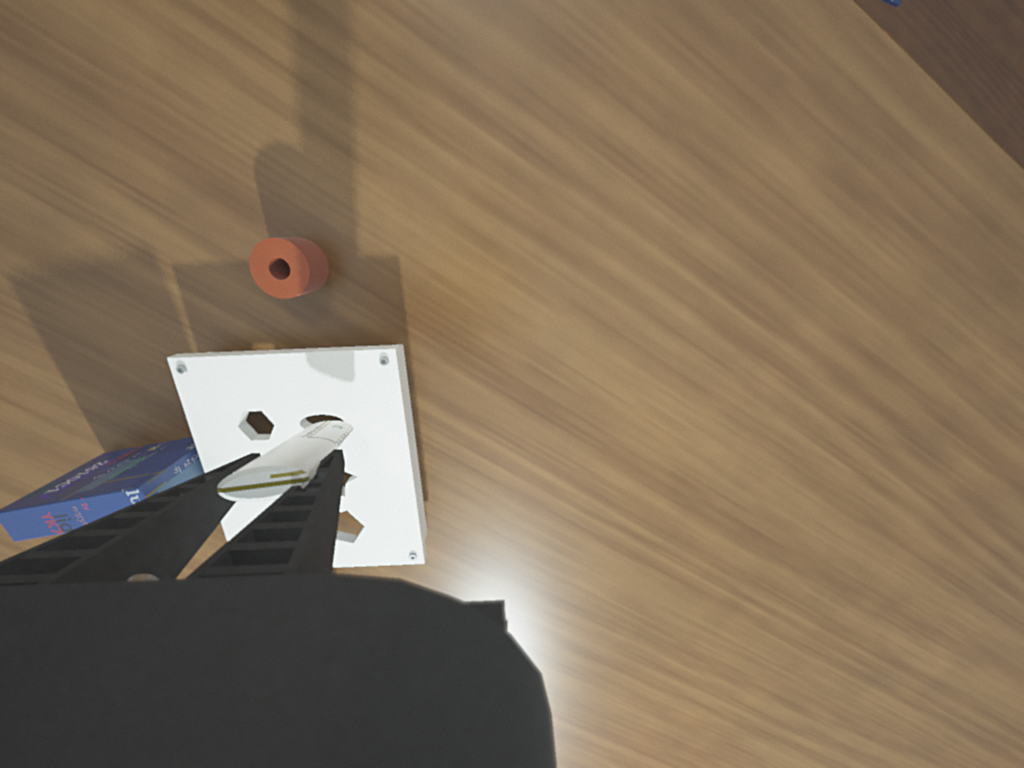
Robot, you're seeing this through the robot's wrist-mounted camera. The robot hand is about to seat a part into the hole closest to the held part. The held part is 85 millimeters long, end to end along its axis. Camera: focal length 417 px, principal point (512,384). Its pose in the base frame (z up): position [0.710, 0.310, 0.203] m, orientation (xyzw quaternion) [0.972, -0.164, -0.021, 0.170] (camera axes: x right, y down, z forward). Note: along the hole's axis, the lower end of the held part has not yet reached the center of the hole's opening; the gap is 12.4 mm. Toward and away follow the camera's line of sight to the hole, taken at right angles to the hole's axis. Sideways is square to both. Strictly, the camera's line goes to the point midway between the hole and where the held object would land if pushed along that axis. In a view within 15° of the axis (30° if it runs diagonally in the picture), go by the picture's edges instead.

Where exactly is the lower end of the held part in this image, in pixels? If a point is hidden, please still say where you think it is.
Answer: (329,430)

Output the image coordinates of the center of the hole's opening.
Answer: (321,423)

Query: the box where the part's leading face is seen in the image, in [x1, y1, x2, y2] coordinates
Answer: [306, 423, 350, 438]

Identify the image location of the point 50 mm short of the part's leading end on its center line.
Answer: (299,454)

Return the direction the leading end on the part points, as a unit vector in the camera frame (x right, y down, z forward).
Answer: [-0.23, -0.05, 0.97]

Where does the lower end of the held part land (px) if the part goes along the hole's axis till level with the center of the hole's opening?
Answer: (339,418)

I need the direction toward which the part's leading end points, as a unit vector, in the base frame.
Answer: [-0.30, -0.19, -0.93]

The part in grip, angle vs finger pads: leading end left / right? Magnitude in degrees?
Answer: left, 13.3°

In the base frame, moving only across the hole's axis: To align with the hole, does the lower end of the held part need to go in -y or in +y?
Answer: +y

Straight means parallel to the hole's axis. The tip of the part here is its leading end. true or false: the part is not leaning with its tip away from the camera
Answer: false

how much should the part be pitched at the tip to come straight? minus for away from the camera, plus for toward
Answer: +20.7°

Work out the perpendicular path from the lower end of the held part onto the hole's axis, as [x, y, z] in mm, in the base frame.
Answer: [-8.8, 0.8, 0.0]

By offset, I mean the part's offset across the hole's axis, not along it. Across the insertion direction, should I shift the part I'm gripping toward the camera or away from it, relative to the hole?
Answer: I should shift it away from the camera.

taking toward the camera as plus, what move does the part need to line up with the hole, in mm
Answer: -7.6 mm

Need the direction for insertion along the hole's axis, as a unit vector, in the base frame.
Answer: [0.00, 0.00, -1.00]

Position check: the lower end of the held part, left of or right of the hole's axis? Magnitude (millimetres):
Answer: right, 4.6 mm

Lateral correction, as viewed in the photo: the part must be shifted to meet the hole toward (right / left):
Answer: Left

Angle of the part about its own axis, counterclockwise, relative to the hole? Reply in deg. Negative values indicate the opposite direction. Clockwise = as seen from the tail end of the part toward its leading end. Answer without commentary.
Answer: 0.0
